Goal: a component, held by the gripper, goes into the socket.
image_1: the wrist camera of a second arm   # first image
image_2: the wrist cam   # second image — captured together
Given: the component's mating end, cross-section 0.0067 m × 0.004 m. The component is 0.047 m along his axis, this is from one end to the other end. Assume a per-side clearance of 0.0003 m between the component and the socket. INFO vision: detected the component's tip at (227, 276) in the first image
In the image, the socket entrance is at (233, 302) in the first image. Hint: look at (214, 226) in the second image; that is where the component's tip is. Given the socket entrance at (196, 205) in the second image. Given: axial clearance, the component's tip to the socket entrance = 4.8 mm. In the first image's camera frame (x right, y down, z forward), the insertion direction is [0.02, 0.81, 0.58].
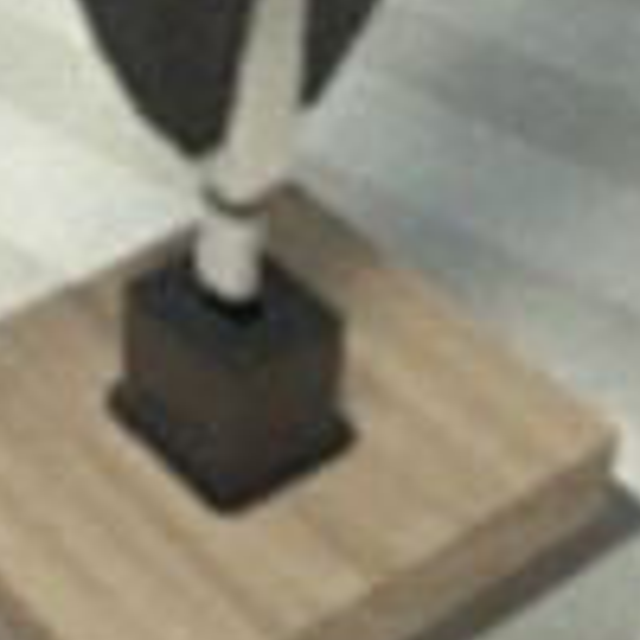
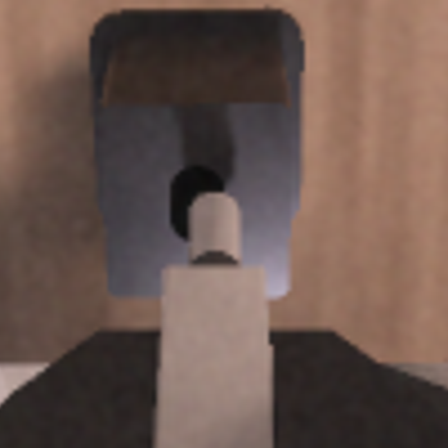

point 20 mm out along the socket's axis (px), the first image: (240, 149)
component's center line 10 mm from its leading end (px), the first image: (230, 199)
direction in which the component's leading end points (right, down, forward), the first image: [0.01, 0.81, 0.58]
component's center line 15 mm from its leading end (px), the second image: (215, 328)
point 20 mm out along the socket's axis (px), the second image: (194, 336)
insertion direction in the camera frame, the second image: [0.06, -0.43, 0.90]
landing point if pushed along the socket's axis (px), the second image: (214, 198)
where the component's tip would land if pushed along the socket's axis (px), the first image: (225, 311)
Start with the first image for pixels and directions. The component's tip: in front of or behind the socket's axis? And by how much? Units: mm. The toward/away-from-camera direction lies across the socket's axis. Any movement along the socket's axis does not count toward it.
1.4 mm in front
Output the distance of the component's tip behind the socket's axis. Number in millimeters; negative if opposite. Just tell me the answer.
-1.4
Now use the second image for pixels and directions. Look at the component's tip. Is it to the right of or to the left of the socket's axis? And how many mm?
1.5 mm right
